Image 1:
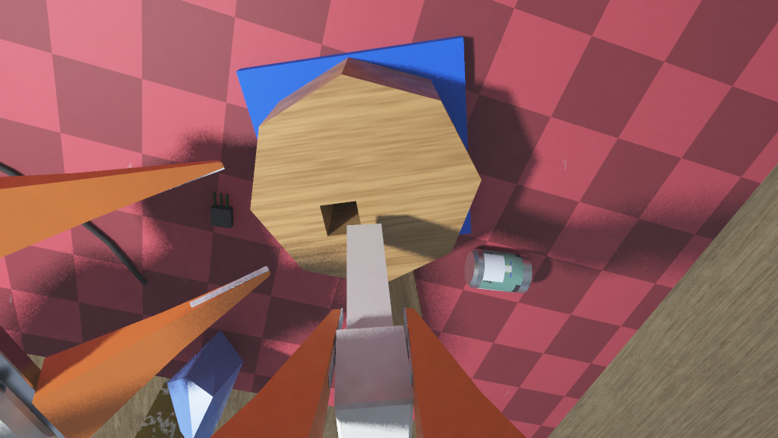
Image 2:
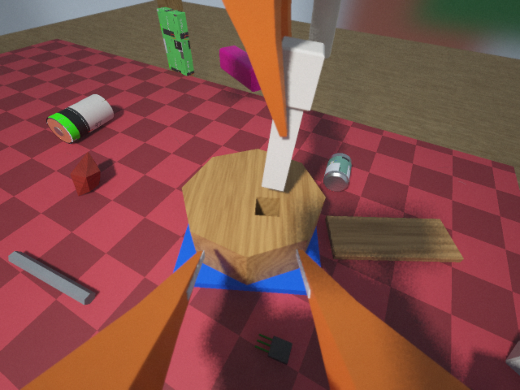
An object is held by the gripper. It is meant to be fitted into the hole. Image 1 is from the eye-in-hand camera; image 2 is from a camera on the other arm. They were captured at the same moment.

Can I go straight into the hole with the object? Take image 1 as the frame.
No. Swing the object's rear end 4° to the left and 4° toward the viewer, pivoting on its tip. Roll it 8° anticlockwise, as seen from its rear end. Shift the object 11 mm to the left. Then guide it straight in.
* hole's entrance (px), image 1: [341, 219]
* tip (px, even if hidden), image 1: [364, 236]
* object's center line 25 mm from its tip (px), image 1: [366, 275]
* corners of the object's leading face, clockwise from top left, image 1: [349, 225], [378, 224], [379, 247], [351, 248]
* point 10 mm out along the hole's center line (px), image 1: [339, 230]
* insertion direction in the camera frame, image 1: [-0.02, -0.51, 0.86]
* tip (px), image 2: [273, 183]
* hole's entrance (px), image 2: [267, 206]
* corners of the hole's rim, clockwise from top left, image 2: [256, 196], [279, 198], [279, 216], [254, 215]
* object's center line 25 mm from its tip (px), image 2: [279, 153]
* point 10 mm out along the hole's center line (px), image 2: [268, 196]
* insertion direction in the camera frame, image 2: [-0.03, 0.68, 0.73]
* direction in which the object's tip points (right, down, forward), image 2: [-0.12, 0.71, 0.69]
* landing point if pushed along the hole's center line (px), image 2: [272, 195]
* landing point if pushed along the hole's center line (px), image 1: [365, 221]

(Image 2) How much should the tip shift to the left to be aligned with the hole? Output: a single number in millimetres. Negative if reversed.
3

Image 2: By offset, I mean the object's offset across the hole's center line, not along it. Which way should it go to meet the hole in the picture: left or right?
Left

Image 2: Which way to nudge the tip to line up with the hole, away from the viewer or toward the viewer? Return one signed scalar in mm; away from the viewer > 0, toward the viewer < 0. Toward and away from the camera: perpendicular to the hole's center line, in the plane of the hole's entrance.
-11

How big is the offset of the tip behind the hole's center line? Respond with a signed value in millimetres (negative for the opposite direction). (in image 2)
11

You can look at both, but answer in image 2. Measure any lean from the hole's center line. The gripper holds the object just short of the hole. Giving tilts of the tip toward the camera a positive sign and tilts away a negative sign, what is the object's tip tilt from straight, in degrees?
+3°

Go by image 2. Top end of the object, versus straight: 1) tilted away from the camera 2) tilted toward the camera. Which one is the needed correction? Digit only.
2
